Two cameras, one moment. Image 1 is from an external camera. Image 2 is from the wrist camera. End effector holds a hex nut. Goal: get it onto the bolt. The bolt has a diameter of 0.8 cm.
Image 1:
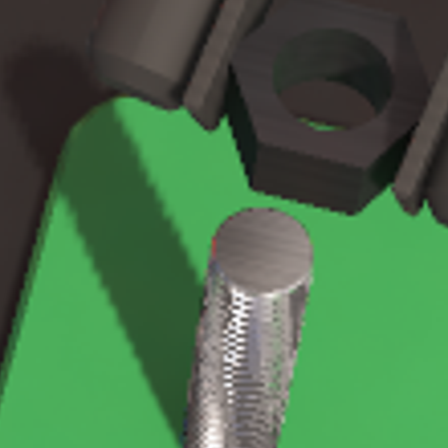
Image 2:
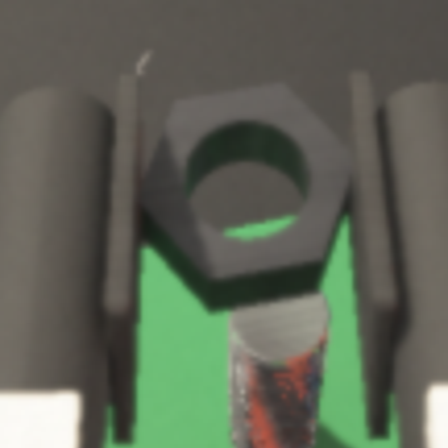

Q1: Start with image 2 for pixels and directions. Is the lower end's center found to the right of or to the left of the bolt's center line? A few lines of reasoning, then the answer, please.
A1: Lower end at (246, 218), bolt at (280, 314)
Gap along the axis ≈ 19.0 mm
Pushed straight on, it lands at (244, 314)
Its miss has a component of 35.7 px to the left
Scale that way ≈ 13.02 px/mm
Offset = 35.7 / 13.02 = 2.7 mm
Answer: left

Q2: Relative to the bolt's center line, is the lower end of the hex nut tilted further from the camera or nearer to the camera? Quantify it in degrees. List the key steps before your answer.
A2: If it were straight, the hex nut would be seen about 23° from end-on
It's seen about 23° from end-on
Its rear end leans 23 - 23 = 0°
Answer: 0 deg

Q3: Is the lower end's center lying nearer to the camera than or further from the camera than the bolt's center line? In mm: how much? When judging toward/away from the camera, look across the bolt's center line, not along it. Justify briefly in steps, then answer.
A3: Image 2: lower end at (246, 218), bolt at (280, 314)
Image 1: lower end at (322, 130), bolt at (263, 250)
Let g be the gap along the axis, d the offset away from image 2's camera, and s the offset to the right in image 2
s ≈ -2.7 mm
In image 2 it looks 6.3 mm out along the axis: 0.34 g + 0.94 d + 0.02 s = 6.3
In image 1 it looks 9.0 mm out along the axis: 0.5 g - 0.82 d + 0.27 s = 9.0
Solving: g = 19.2 mm, d = -0.2 mm
Answer: 0.2 mm nearer
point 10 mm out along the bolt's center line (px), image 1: (275, 181)
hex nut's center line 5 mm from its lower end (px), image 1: (329, 92)
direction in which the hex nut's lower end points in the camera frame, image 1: [-0.07, 0.59, 0.81]
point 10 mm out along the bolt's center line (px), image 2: (283, 266)
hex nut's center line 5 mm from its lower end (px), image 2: (247, 189)
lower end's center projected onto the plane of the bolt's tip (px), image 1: (297, 264)

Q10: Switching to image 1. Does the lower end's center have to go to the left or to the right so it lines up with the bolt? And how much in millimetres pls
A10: 2.7 mm left

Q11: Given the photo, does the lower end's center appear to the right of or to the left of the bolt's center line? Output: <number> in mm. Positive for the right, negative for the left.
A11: 2.7
